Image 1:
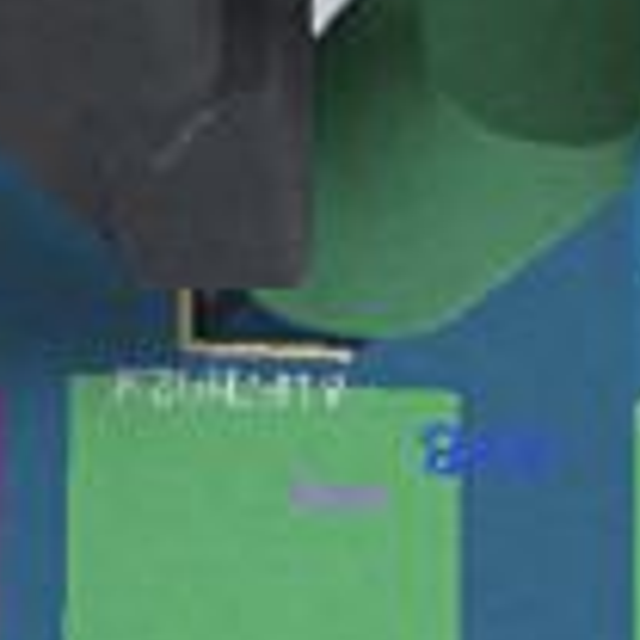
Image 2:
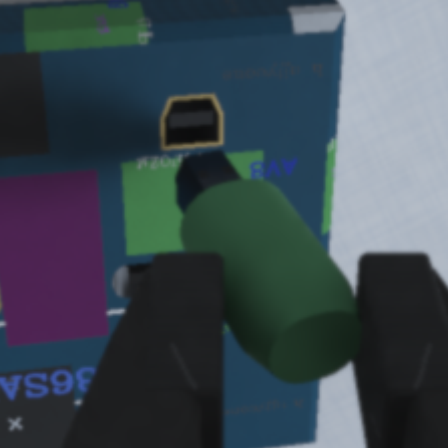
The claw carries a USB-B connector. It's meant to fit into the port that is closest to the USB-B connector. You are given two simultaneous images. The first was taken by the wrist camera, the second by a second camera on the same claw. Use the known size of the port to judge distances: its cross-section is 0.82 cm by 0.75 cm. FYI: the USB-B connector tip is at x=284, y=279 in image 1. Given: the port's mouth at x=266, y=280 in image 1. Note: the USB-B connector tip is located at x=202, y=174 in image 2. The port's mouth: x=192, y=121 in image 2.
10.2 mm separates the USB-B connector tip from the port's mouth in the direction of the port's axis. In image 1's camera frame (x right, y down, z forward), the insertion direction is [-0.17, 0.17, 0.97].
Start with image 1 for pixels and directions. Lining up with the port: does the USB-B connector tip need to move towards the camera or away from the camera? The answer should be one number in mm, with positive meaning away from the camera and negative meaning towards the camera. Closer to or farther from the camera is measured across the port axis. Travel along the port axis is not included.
+3
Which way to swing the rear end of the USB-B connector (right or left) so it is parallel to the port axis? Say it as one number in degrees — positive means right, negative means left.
-9.6
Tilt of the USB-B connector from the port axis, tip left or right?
left
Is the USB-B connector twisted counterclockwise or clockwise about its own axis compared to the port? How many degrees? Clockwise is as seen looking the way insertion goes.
0.0°
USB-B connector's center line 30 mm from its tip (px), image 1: x=478, y=98
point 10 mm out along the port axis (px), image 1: x=287, y=225
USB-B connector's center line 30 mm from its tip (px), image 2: x=286, y=301
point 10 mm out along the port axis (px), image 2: x=202, y=155
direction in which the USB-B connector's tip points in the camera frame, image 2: [-0.34, -0.50, 0.79]
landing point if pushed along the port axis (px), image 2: x=191, y=139
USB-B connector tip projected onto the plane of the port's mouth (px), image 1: x=262, y=332
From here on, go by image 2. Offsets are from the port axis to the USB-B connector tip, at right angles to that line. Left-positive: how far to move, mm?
-1 mm
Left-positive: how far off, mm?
1 mm
